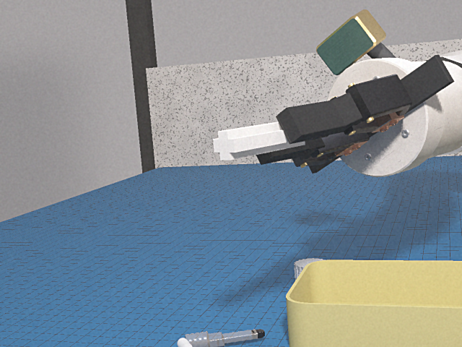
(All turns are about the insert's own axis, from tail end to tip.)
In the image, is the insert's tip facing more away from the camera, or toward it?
Toward
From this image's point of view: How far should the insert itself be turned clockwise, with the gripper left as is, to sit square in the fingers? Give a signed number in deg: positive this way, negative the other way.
-29.0
